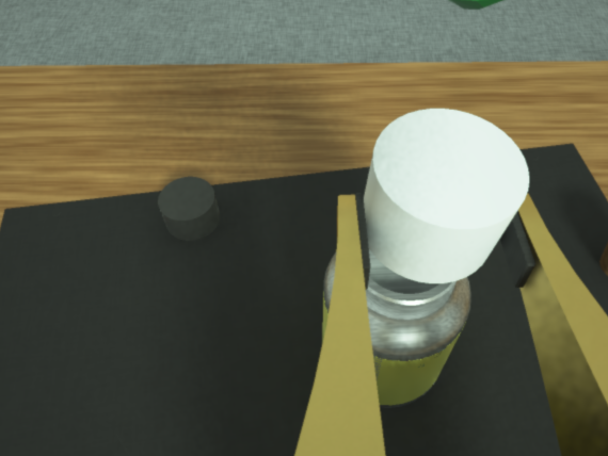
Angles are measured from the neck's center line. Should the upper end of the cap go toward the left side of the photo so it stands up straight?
Yes
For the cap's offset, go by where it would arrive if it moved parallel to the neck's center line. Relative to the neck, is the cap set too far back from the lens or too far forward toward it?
Too far back from the lens, 1.5 mm.
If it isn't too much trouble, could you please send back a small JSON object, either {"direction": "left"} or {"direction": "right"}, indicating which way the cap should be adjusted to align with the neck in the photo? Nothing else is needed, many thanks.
{"direction": "left"}
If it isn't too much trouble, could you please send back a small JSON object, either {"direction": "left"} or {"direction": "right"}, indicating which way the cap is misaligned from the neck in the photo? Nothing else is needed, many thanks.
{"direction": "right"}
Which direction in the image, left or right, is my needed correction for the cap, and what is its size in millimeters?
Left, 3.9 mm
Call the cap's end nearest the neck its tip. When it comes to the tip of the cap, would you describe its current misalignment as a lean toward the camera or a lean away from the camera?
Away
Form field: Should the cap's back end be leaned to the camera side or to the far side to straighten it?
The back end should be leaned 2° to the far side.
